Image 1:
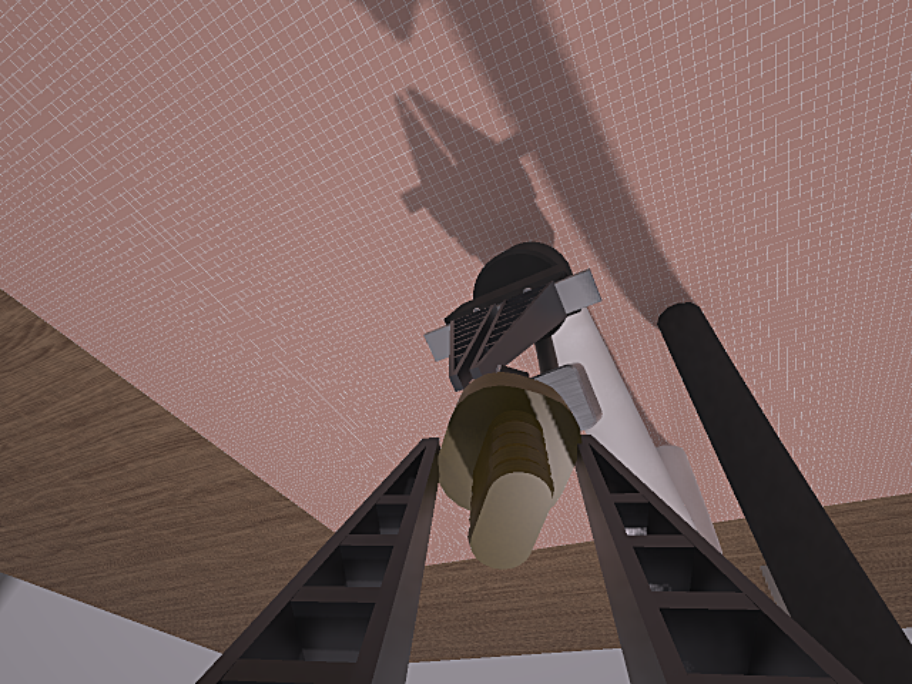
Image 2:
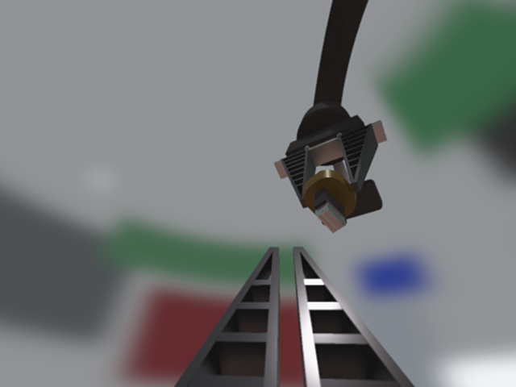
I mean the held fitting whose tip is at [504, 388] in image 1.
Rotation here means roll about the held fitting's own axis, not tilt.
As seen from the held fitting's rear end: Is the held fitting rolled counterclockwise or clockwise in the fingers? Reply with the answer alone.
Clockwise
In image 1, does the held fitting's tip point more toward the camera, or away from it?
Away
